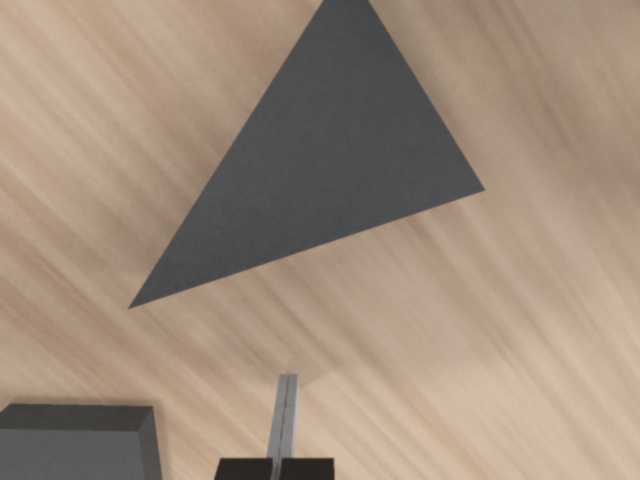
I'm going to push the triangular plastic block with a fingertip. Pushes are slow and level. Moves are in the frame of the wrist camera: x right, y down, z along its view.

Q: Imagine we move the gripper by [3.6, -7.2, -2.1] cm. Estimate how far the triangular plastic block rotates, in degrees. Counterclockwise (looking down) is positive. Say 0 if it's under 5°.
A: 19
